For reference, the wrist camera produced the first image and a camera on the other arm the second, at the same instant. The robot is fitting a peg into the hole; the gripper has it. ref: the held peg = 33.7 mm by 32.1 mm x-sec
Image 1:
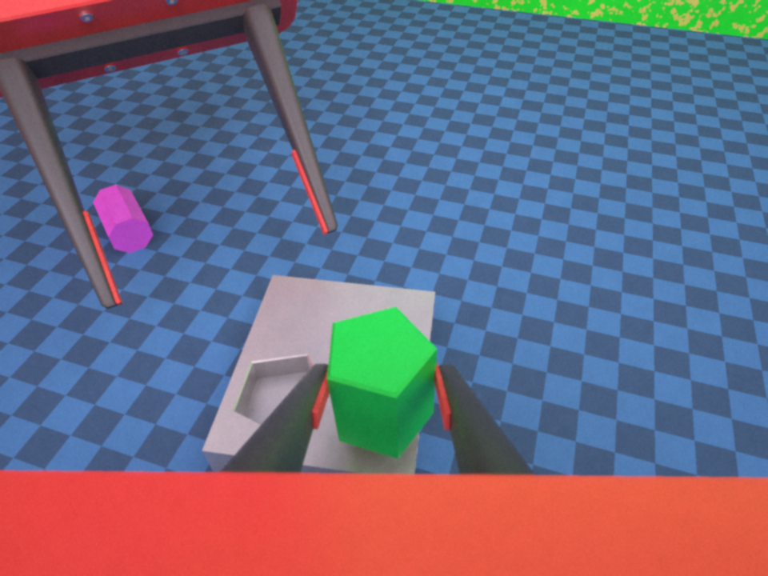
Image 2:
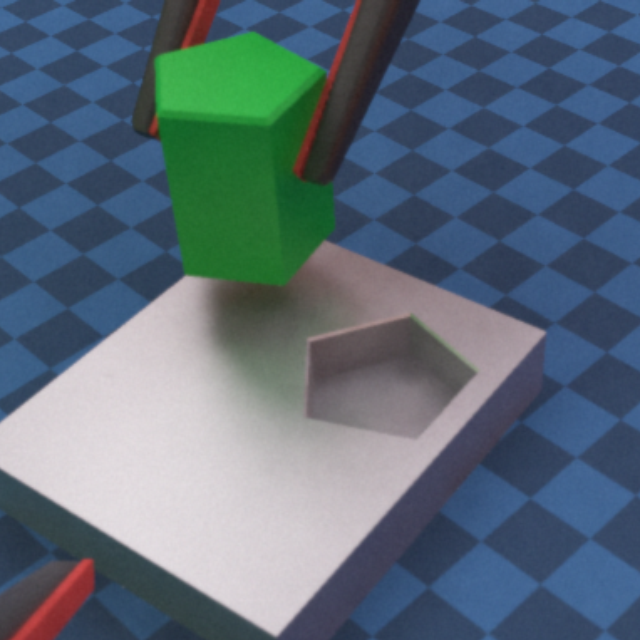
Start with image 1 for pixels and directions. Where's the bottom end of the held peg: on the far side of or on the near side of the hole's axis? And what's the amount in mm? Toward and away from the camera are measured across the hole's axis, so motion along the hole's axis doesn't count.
near side, 23.5 mm
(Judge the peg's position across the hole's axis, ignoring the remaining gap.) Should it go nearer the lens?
No
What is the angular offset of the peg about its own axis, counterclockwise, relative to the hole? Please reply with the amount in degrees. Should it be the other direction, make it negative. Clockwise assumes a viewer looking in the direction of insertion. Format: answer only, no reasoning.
+7.8
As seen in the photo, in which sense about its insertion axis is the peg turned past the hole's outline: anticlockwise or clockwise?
anticlockwise
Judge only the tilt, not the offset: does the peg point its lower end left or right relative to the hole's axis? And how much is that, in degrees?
right, 1.5°
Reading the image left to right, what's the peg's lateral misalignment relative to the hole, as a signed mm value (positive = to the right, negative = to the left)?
+34.9 mm
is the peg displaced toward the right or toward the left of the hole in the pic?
toward the right
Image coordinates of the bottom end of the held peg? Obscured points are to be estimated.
(382,414)
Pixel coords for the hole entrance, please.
(281,390)
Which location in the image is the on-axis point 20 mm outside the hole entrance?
(272,359)
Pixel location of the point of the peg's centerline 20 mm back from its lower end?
(380,382)
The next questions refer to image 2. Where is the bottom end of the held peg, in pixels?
(252,240)
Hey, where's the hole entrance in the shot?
(383,373)
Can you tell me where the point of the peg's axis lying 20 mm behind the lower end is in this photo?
(242,160)
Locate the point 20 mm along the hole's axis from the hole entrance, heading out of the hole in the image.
(379,295)
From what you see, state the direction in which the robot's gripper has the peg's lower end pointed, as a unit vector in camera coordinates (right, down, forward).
[0.01, 0.69, 0.72]
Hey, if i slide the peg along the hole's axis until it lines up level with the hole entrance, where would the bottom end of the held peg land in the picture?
(257,275)
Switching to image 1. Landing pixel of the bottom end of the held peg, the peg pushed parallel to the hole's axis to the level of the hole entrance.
(382,428)
